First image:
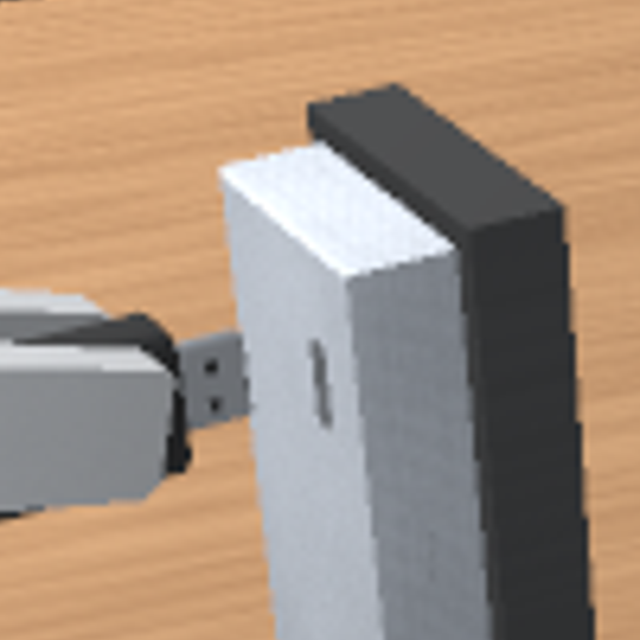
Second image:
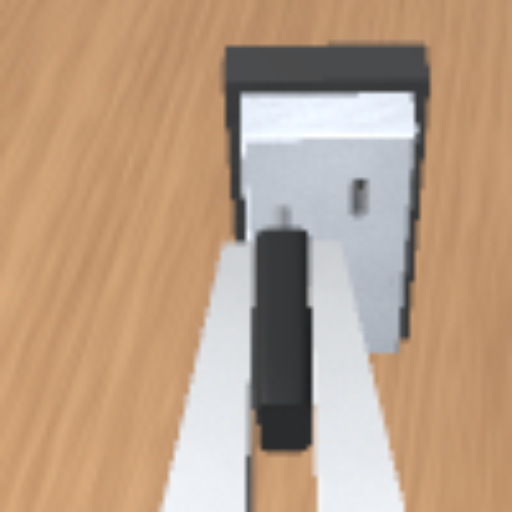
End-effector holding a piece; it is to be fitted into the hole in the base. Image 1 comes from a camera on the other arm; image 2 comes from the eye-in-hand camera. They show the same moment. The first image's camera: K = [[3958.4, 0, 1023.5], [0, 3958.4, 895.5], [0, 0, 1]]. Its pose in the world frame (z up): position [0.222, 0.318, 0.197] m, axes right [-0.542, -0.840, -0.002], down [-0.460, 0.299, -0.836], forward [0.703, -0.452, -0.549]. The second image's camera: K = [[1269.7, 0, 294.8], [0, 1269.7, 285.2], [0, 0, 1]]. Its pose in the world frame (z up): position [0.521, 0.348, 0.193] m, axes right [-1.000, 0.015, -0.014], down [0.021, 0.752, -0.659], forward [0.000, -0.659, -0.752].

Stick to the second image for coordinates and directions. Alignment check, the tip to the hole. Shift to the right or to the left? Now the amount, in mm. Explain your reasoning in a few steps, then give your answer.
Tip at (282, 222), hole at (359, 197)
Gap along the axis ≈ 2.1 mm
Pushed straight in, it lands at (281, 213)
Its miss has a component of 78.6 px to the left
Scale that way ≈ 6.23 px/mm
Offset = 78.6 / 6.23 = 12.6 mm
Answer: right, 12.6 mm
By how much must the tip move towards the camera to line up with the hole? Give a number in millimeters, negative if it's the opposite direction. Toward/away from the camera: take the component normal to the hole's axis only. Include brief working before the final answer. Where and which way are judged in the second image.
The second image: tip at (282, 222), hole at (359, 197)
The first image: tip at (243, 371), hole at (321, 385)
Let g be the gap along the axis, d the offset away from the second image's camera, and s the offset to the right in the second image
s ≈ -12.6 mm
In the second image it looks 3.1 mm out along the axis: 0.71 g + 0.71 d + 0.03 s = 3.1
In the first image it looks -2.9 mm across the axis (down is positive): 0.9 d + 0.43 s = -2.9
Solving: g = 2.1 mm, d = 2.8 mm
Answer: 2.8
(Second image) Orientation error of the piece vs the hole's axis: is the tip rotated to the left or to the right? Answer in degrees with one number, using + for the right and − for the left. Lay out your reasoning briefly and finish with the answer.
Tip at (282, 222)
30 mm back along its center line: (283, 371)
If it were straight, that would be at (283, 371)
The difference has a component of 0.0 px to the left
At about 6.9 px/mm, that's 0.0 / 6.9 = 0.0 mm
Its back end leans asin(0.0 / 30) = 0° that way
Answer: 0
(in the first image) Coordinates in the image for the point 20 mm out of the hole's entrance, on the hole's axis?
(98, 444)
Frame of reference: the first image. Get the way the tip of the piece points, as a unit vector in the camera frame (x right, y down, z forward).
[0.84, -0.30, 0.45]
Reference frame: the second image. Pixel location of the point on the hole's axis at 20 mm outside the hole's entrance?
(366, 292)
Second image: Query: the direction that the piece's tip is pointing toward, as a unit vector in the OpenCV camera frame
[-0.02, -0.75, 0.66]
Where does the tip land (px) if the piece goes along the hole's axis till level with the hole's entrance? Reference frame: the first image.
(265, 366)
